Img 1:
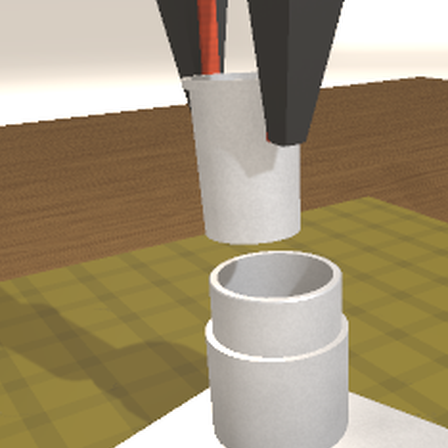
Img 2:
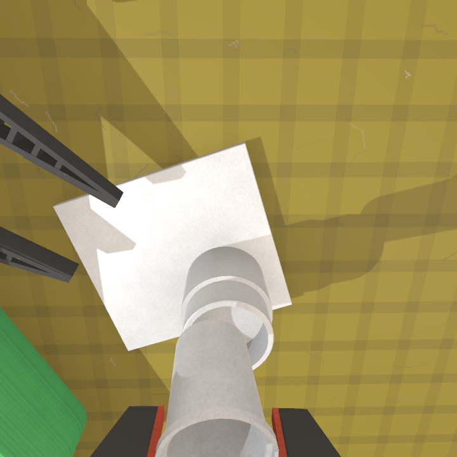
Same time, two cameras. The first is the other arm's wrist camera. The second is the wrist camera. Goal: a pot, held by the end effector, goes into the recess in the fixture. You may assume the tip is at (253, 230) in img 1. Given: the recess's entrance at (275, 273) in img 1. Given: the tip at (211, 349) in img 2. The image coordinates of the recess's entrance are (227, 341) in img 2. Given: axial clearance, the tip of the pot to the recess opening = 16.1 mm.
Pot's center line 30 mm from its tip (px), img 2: (216, 433)
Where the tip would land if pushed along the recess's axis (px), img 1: (256, 290)
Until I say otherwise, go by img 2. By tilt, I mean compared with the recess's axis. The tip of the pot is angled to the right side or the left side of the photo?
It is angled to the left side.
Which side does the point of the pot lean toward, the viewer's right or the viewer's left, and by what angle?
The viewer's left, 3°
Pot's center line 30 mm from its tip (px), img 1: (245, 105)
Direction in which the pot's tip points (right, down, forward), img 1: [0.04, 0.94, 0.33]
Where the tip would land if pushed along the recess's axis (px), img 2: (212, 319)
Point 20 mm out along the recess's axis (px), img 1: (272, 202)
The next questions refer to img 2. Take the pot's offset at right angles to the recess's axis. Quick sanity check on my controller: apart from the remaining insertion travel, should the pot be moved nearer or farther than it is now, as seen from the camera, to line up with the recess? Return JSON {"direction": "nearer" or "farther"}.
{"direction": "farther"}
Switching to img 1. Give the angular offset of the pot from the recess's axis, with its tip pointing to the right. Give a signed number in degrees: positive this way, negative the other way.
1
